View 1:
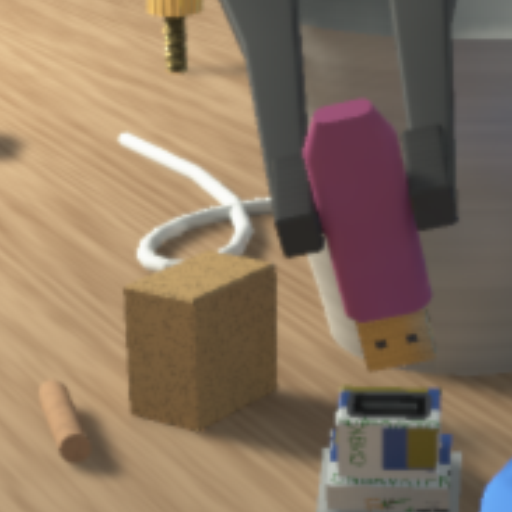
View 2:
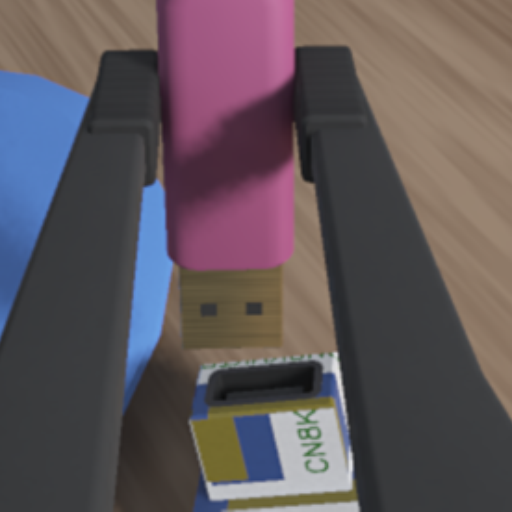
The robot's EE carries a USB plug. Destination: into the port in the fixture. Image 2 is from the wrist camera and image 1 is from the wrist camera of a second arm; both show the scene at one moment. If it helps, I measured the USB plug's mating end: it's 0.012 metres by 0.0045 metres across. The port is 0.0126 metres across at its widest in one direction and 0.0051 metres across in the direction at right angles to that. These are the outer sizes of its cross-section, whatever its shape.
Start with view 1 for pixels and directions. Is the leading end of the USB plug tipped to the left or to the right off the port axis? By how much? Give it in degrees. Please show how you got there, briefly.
Leading end at (401, 358)
50 mm back along its center line: (342, 113)
If it were straight, that would be at (402, 106)
The difference has a component of 59.7 px to the left
At about 6.58 px/mm, that's 59.7 / 6.58 = 9.1 mm
Its tail end leans asin(9.1 / 50) = 10° that way, so its leading end points to the right
Answer: right, 10°

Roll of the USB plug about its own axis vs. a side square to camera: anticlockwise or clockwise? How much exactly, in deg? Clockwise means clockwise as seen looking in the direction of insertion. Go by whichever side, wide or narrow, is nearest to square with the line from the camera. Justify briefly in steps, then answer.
Across its leading end, its midline runs from (367, 365) to (436, 351)
Square to the camera, that would run from (367, 366) to (435, 349)
So it's rolled about 4° clockwise
Answer: clockwise, 4°

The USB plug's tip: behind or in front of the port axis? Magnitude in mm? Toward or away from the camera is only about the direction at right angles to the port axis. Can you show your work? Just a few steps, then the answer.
View 1: leading end at (401, 358), port at (389, 405)
View 2: leading end at (232, 337), port at (264, 383)
Let g be the gap along the axis, d the offset away from view 1's camera, and s the offset to the right in view 1
s ≈ 2.1 mm
In view 1 it looks 8.0 mm out along the axis: 0.75 g + 0.67 d = 8.0
In view 2 it looks 6.0 mm out along the axis: 0.79 g - 0.6 d + 0.11 s = 6.0
Solving: g = 8.8 mm, d = 2.0 mm
Answer: behind, 2.0 mm

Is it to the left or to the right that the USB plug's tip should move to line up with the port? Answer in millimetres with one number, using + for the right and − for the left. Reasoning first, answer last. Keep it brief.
Leading end at (401, 358), port at (389, 405)
Gap along the axis ≈ 8.9 mm
Pushed straight in, it lands at (401, 397)
Its miss has a component of 12.2 px to the right
Scale that way ≈ 5.74 px/mm
Offset = 12.2 / 5.74 = 2.1 mm
Answer: -2.1

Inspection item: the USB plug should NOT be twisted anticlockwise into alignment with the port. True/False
True

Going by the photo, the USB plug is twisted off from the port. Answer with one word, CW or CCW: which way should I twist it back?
CW
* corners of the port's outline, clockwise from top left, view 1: (354, 394), (426, 396), (424, 415), (352, 413)
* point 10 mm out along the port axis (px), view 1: (389, 361)
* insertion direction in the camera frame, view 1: [0.04, 0.67, 0.74]
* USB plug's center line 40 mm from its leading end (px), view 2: (225, 33)
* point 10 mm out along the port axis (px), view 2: (248, 317)
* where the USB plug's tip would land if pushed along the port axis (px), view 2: (246, 396)

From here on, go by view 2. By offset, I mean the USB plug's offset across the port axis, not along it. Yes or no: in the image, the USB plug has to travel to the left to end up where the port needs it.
No

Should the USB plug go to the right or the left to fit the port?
It should go to the right.
